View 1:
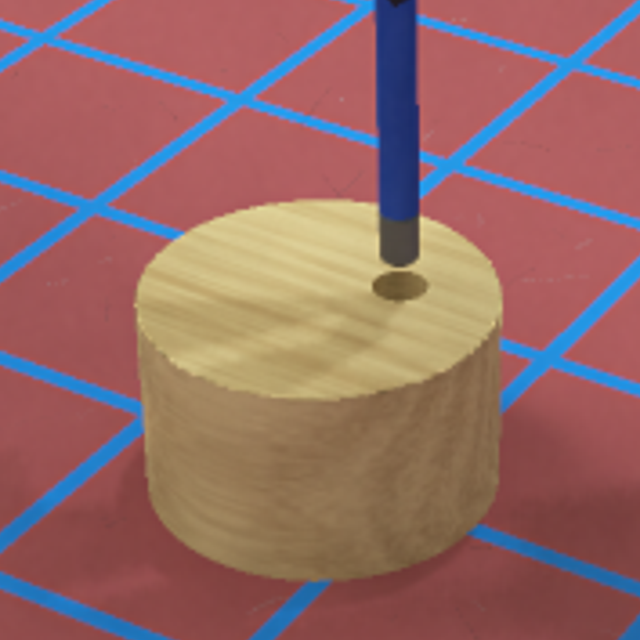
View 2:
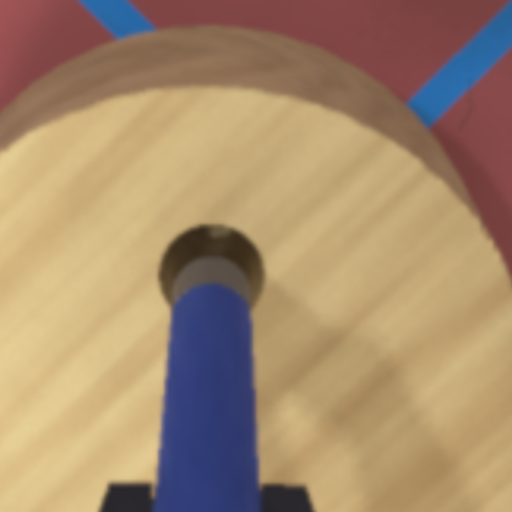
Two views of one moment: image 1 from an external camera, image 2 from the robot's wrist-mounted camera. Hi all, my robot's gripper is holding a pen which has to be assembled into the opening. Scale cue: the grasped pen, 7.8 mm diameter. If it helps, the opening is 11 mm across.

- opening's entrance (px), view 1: (400, 285)
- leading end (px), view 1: (399, 259)
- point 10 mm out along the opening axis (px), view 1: (399, 242)
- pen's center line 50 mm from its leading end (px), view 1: (396, 28)
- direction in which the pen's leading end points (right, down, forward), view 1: [-0.05, 0.81, 0.58]
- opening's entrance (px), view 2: (211, 275)
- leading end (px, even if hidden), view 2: (211, 292)
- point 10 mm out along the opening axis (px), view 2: (211, 301)
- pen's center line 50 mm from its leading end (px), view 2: (208, 463)
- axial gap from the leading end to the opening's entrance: 6 mm
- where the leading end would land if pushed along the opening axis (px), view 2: (211, 276)
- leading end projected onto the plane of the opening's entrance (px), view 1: (399, 285)
